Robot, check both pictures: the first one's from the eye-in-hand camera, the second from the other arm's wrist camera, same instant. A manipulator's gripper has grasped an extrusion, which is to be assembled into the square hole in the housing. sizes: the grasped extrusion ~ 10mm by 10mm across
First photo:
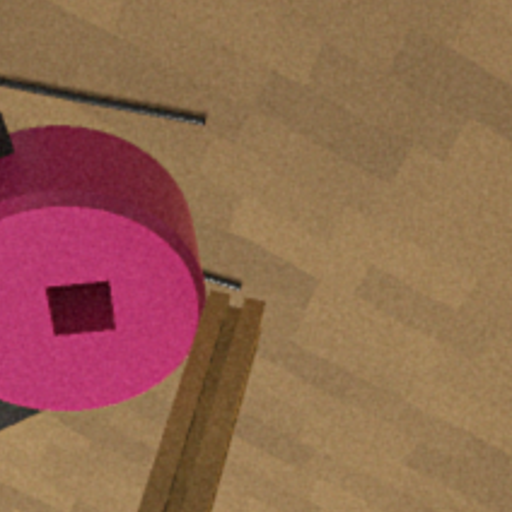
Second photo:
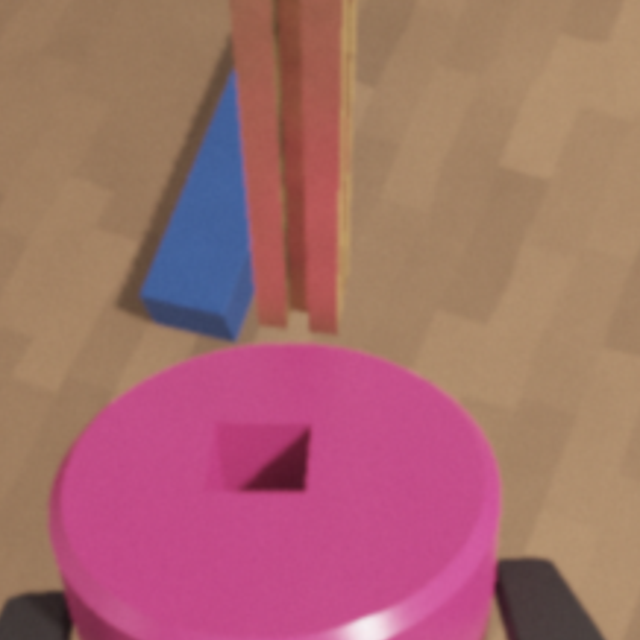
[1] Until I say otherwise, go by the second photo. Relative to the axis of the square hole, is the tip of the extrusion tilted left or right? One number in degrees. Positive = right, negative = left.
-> -1
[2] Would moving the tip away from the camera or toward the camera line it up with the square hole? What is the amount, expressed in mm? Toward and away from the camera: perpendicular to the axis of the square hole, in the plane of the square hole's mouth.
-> 26.6 mm toward
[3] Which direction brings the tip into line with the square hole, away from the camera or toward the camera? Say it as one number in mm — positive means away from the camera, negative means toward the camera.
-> -26.6
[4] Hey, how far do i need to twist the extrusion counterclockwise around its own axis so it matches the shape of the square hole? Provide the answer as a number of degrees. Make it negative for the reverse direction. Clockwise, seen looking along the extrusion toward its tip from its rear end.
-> 6
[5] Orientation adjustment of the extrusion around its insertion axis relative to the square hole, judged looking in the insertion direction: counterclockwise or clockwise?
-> counterclockwise
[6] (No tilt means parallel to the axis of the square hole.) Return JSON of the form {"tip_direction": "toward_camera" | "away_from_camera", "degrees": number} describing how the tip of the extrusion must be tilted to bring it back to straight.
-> {"tip_direction": "toward_camera", "degrees": 20}
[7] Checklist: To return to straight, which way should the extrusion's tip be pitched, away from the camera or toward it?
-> The tip should be pitched 20° toward the camera.
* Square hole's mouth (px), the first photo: (81, 309)
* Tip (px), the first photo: (235, 315)
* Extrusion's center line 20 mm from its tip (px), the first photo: (210, 397)
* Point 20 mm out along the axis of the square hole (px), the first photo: (87, 387)
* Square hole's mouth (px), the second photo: (259, 456)
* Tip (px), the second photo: (303, 297)
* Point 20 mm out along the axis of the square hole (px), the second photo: (244, 314)
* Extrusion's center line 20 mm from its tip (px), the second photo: (301, 199)
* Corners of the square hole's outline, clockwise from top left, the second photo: (215, 422), (312, 423), (305, 492), (202, 491)
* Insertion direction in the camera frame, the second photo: [0.00, 0.73, 0.69]
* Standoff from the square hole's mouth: 2.2 mm
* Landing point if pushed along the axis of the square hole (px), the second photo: (304, 311)
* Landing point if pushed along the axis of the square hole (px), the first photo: (233, 307)
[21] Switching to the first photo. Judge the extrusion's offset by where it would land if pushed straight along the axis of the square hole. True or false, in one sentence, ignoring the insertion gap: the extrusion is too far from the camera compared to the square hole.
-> True, it is too far from the camera.
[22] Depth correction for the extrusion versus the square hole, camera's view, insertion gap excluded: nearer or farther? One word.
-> nearer
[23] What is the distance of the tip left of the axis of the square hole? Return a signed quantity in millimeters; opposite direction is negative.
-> -27.1
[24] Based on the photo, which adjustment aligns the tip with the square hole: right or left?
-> Left
